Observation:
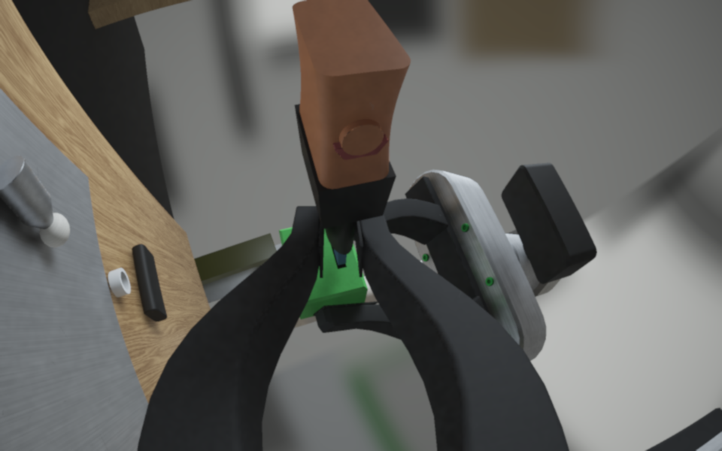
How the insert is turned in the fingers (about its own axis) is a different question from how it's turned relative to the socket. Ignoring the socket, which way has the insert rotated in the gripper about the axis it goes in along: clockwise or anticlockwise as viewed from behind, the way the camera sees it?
anticlockwise
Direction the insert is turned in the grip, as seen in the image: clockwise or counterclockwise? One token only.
counterclockwise
